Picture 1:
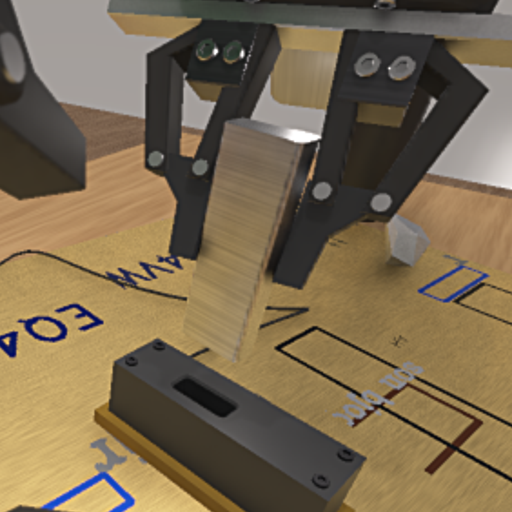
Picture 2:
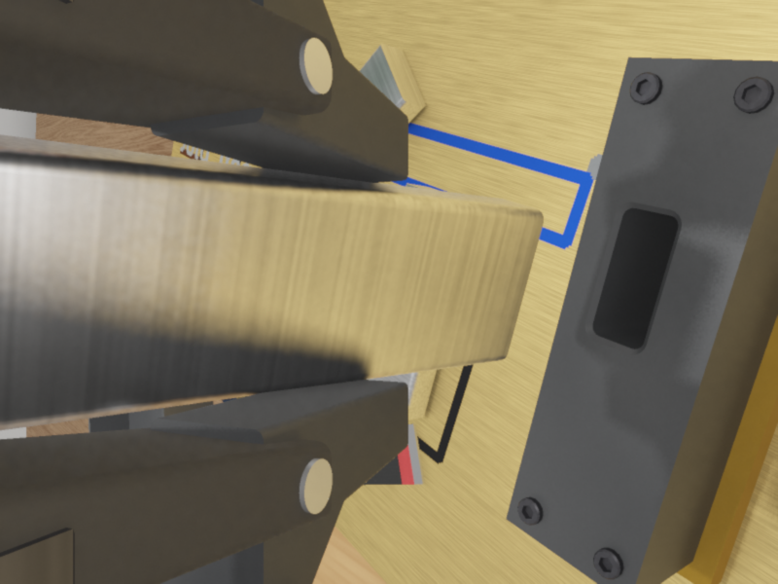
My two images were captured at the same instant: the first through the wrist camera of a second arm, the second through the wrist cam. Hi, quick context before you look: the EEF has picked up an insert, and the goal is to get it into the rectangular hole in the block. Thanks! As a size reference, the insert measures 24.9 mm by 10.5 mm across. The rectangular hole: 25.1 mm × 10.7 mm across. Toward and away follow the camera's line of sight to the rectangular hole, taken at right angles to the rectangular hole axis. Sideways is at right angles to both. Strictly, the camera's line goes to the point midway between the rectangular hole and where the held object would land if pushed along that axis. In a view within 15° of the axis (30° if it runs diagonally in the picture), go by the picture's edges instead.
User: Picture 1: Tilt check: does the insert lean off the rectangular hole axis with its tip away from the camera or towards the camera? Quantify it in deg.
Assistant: Away, 1°
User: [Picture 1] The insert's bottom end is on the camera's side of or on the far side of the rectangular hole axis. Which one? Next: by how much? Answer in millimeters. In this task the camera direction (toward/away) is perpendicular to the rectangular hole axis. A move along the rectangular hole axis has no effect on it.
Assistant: Camera's side, 7 mm
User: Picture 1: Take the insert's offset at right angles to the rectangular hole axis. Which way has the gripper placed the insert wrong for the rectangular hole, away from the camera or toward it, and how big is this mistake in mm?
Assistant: Toward the camera, 7 mm.
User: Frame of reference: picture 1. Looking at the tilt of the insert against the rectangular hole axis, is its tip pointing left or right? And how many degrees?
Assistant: Left, 1°
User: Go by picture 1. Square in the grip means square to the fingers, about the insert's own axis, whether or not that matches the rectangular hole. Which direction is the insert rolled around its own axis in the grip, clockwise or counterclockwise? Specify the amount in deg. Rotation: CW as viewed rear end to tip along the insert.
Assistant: Clockwise, 19°
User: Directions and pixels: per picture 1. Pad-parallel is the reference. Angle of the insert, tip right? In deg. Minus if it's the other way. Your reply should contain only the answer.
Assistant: -1
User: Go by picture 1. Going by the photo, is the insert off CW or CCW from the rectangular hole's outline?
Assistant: It's off 2° CW.
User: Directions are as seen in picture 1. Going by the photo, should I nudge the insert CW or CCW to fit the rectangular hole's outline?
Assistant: Nudge it 2° CCW.
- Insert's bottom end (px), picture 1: (215, 341)
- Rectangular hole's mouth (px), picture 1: (204, 395)
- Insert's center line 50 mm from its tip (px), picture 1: (251, 204)
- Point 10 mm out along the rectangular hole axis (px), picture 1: (208, 375)
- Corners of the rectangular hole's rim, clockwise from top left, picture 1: (171, 385), (187, 374), (238, 405), (222, 417)
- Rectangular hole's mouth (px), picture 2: (630, 278)
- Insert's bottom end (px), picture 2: (499, 279)
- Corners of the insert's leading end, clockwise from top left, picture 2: (494, 196), (546, 211), (504, 364), (458, 339)
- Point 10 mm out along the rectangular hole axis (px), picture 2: (602, 277)
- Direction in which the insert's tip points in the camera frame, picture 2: [0.75, -0.02, 0.66]
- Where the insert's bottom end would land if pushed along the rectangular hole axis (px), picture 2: (596, 281)
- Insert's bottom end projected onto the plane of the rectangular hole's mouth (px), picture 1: (199, 404)
